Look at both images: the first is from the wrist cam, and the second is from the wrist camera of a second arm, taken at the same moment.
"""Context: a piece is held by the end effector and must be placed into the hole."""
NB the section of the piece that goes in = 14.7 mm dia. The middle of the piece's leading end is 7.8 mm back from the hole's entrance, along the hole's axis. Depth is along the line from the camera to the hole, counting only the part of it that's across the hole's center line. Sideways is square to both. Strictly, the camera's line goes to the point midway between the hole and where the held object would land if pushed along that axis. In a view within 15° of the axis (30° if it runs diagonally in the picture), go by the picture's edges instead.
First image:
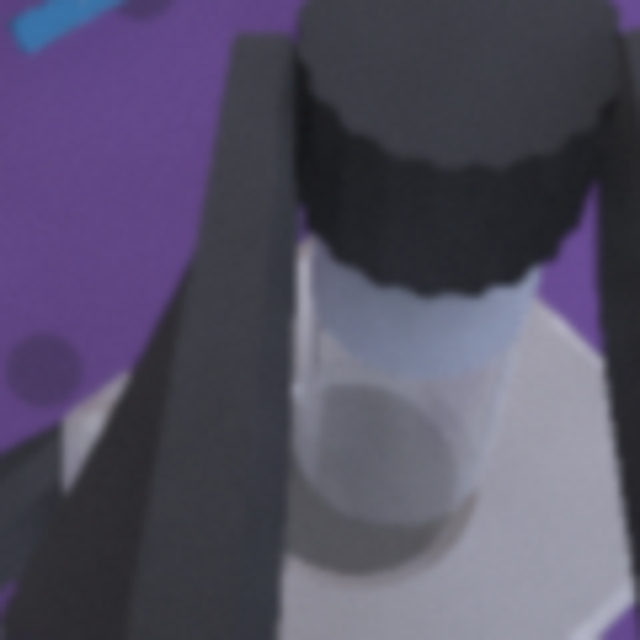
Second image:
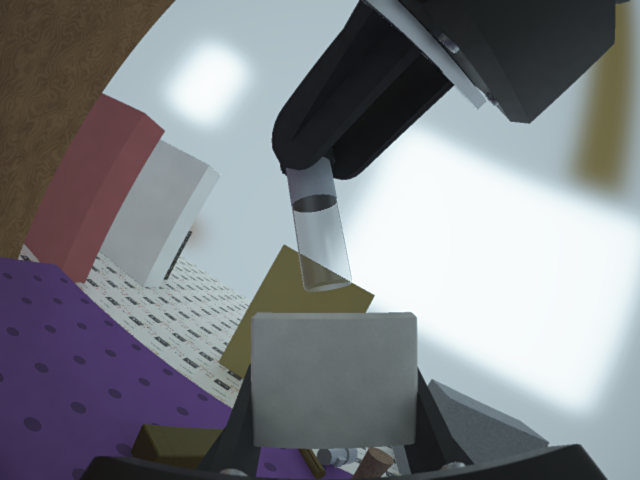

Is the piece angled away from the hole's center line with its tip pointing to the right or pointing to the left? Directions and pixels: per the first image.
Right
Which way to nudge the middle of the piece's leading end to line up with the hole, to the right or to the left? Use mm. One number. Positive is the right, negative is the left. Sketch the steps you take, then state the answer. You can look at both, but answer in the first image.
Tip at [392, 448], hole at [355, 473]
Gap along the axis ≈ 7.8 mm
Pushed straight in, it lands at [378, 473]
Its miss has a component of 19.7 px to the right
Scale that way ≈ 12.24 px/mm
Offset = 19.7 / 12.24 = 1.6 mm
=> -1.6
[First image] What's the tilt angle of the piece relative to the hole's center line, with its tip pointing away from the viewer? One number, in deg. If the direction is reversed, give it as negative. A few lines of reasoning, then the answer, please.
If it were straight, the piece would be seen about 18° from end-on
It's seen about 25° from end-on
Its rear end leans 25 - 18 = 7° away from the viewer, so its tip points toward the viewer
=> -7
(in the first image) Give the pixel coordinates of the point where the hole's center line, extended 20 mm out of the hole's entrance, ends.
[392, 403]
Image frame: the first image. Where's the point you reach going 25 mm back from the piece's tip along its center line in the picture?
[418, 296]
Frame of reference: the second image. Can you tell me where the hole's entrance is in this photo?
[325, 313]
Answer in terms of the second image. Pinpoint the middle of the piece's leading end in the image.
[328, 287]
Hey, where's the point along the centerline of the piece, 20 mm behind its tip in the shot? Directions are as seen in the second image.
[318, 224]
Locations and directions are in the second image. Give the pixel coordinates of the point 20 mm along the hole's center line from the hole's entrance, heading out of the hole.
[324, 246]
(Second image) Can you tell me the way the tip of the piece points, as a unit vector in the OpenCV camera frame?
[0.16, 0.95, -0.26]
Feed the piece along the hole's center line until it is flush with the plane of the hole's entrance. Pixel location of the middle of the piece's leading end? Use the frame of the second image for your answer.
[328, 313]
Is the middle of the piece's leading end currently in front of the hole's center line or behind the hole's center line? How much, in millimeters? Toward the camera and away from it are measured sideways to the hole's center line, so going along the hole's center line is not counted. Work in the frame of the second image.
1.5 mm behind
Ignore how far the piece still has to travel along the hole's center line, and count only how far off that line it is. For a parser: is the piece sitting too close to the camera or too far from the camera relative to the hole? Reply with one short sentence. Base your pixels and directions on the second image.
It is too far from the camera.
